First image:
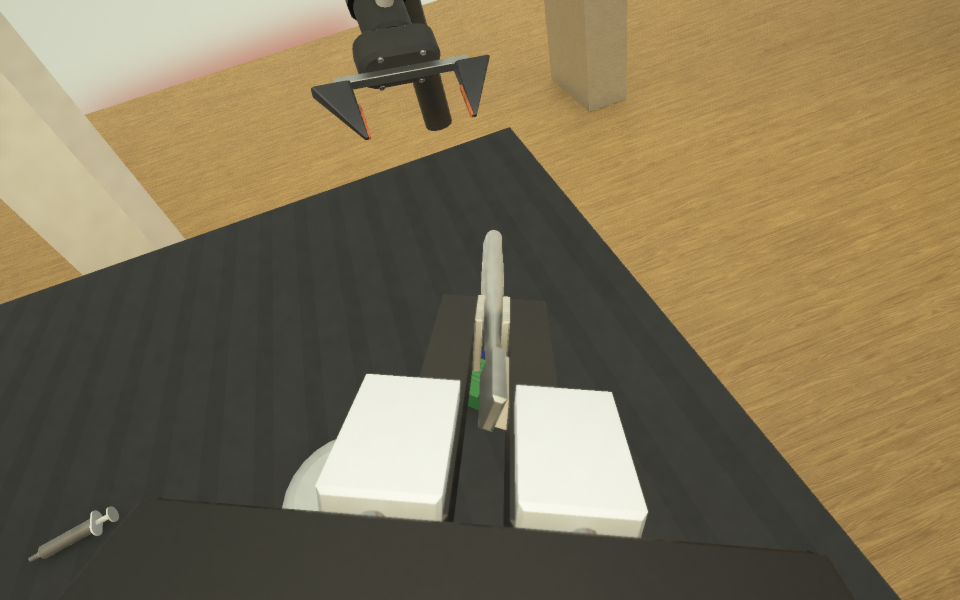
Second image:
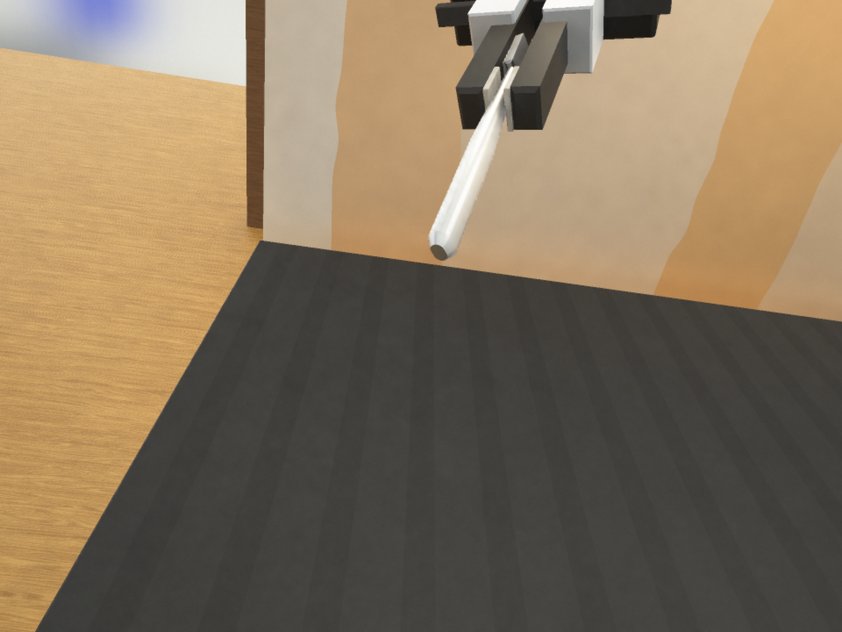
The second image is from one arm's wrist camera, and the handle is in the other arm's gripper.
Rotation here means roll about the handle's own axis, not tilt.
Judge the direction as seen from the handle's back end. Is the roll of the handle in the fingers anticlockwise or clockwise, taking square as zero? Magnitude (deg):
16° clockwise
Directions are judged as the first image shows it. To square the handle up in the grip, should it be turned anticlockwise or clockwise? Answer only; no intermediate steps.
anticlockwise
